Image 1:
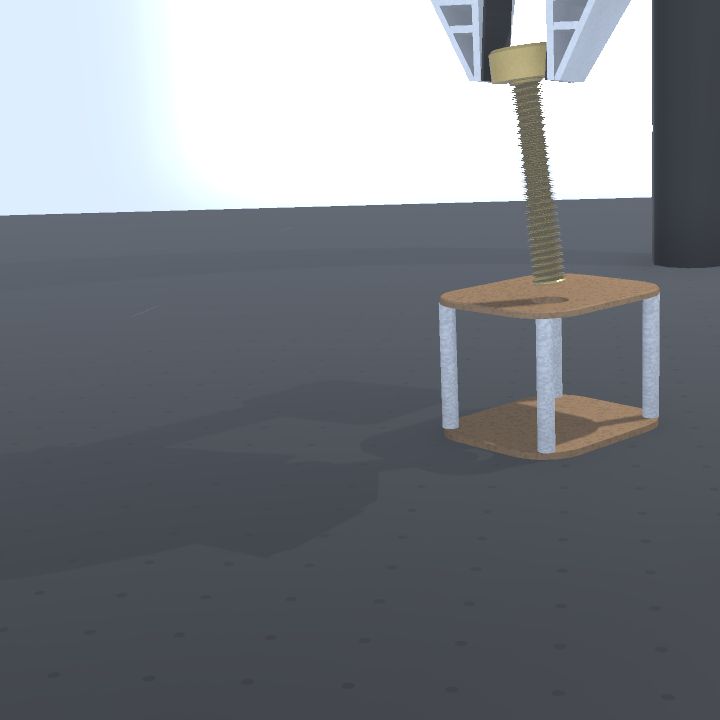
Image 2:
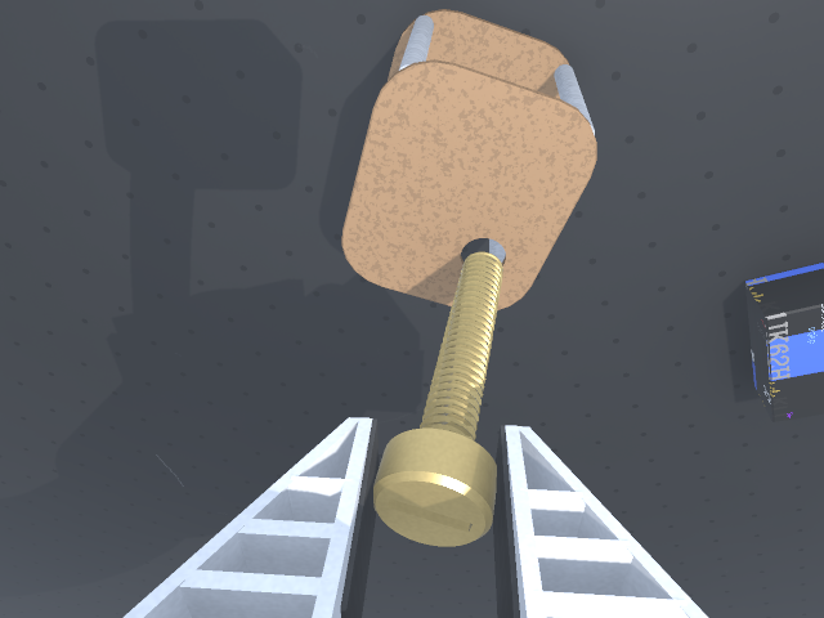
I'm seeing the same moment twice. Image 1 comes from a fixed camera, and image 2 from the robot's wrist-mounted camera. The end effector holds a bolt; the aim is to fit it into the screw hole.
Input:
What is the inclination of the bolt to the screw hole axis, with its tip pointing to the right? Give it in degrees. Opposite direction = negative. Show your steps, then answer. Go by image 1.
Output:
Tip at [549, 283]
50 mm back along its center line: [528, 108]
If it were straight, that would be at [547, 106]
The difference has a component of 18.5 px to the left
At about 3.6 px/mm, that's 18.5 / 3.6 = 5.1 mm
Its back end leans asin(5.1 / 50) = 6° that way, so its tip points to the right
Answer: 6
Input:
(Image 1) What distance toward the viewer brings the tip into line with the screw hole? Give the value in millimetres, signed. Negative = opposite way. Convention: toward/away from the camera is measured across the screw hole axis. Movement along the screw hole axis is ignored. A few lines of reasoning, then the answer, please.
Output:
Image 1: tip at [549, 283], screw hole at [549, 300]
Image 2: tip at [483, 267], screw hole at [483, 257]
Let g be the gap along the axis, d the offset away from image 1's camera, and s the offset to the right in image 1
s ≈ 0.1 mm
In image 1 it looks 4.8 mm out along the axis: 0.98 g + 0.18 d = 4.8
In image 2 it looks 2.6 mm out along the axis: 0.57 g - 0.77 d - 0.29 s = 2.6
Solving: g = 4.9 mm, d = 0.2 mm
Answer: 0.2
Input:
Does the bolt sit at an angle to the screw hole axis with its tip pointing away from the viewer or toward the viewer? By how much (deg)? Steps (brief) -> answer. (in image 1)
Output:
If it were straight, the bolt would be seen about 80° from end-on
It's seen about 84° from end-on
Its back end leans 84 - 80 = 4° away from the viewer, so its tip points toward the viewer
Answer: 4° toward
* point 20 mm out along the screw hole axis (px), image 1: [548, 230]
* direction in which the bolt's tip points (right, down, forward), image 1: [0.14, 0.98, 0.14]
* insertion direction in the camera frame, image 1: [0.05, 0.97, 0.22]
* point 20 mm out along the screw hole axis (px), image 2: [483, 309]
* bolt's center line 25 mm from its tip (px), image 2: [468, 335]
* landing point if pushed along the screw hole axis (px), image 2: [483, 256]
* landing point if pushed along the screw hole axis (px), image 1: [549, 299]
